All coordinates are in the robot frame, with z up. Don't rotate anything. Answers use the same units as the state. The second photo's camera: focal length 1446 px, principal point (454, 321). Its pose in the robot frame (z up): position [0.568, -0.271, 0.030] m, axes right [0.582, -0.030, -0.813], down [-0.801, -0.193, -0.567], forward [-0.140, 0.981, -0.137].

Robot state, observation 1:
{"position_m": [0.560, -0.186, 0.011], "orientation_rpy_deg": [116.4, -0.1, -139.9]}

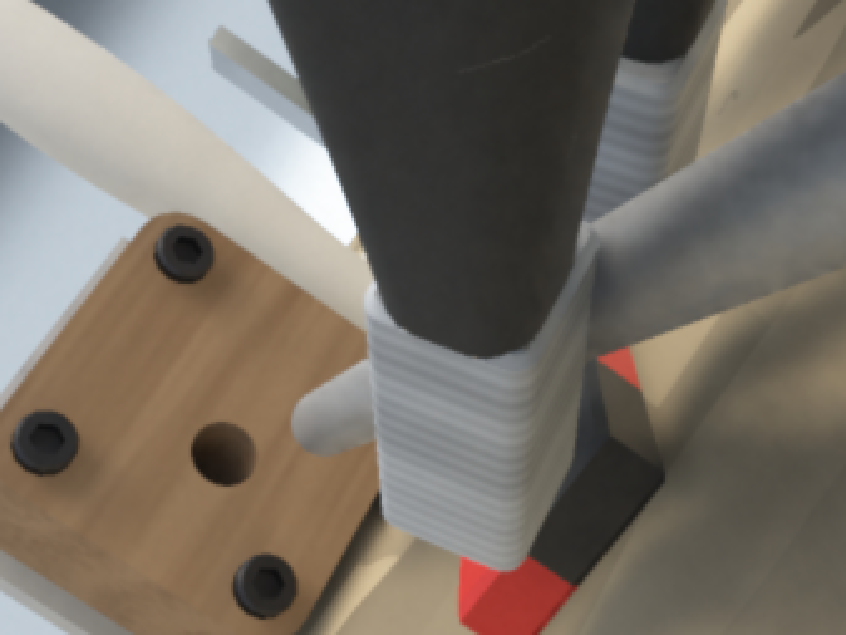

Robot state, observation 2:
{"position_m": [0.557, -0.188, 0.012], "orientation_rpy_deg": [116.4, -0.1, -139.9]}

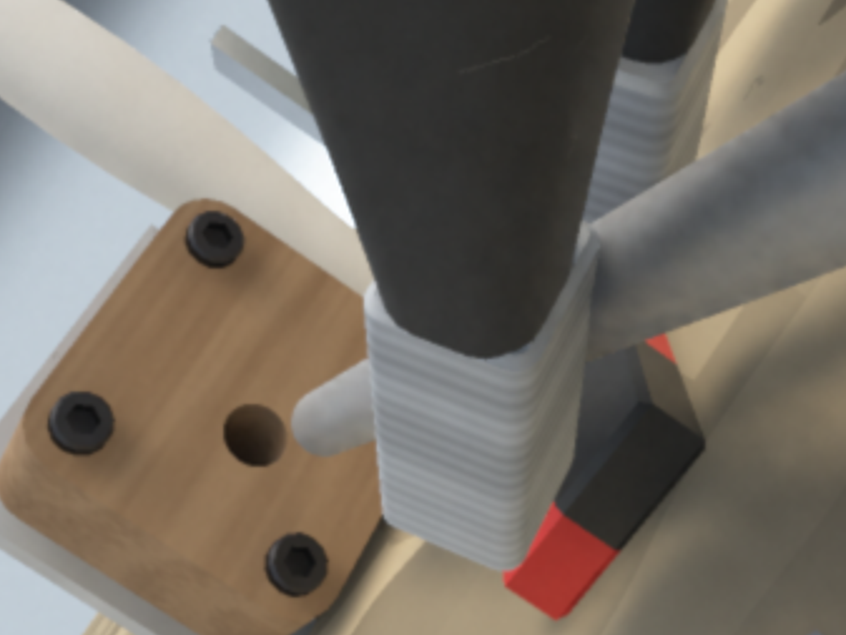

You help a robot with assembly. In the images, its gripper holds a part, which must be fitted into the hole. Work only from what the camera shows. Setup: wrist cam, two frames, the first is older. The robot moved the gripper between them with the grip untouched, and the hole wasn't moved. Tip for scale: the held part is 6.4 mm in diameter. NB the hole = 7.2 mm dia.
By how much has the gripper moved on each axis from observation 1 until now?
[-0.003, -0.002, 0.001]
